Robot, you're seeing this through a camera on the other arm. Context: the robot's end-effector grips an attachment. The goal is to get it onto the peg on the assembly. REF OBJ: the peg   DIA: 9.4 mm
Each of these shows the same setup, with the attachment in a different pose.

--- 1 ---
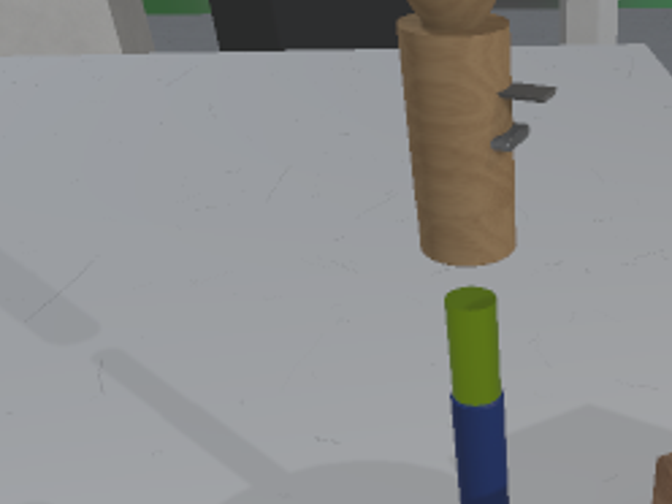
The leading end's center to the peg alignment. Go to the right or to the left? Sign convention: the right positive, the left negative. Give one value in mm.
-0.3
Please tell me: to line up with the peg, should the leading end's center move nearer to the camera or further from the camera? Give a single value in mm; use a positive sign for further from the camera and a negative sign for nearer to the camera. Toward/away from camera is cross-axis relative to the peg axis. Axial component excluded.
1.3
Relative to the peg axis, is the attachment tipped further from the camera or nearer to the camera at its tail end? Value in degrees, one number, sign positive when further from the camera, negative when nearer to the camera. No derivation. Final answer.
0
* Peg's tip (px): (470, 298)
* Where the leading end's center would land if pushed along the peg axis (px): (472, 301)
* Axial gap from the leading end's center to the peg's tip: 10.3 mm

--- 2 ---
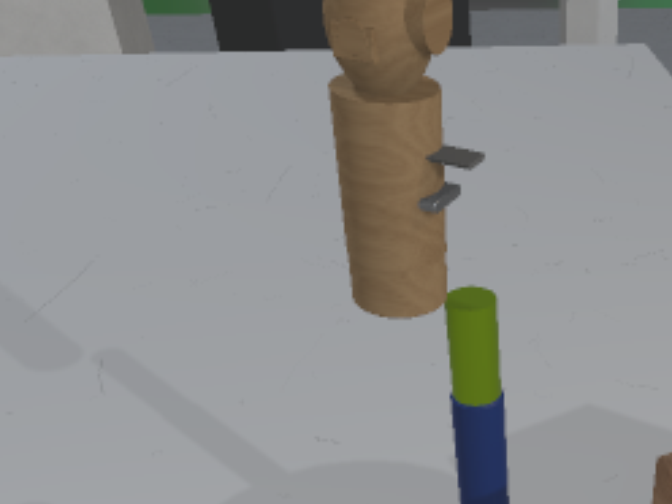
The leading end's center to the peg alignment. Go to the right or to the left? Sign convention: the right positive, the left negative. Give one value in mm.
12.1
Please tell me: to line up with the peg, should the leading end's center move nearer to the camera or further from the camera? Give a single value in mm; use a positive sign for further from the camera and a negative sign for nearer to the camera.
2.5
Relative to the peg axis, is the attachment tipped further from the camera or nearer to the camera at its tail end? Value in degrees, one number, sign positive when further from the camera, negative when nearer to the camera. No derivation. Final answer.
-1
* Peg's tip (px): (470, 298)
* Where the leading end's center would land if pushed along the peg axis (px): (402, 309)
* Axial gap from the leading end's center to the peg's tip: 2.4 mm
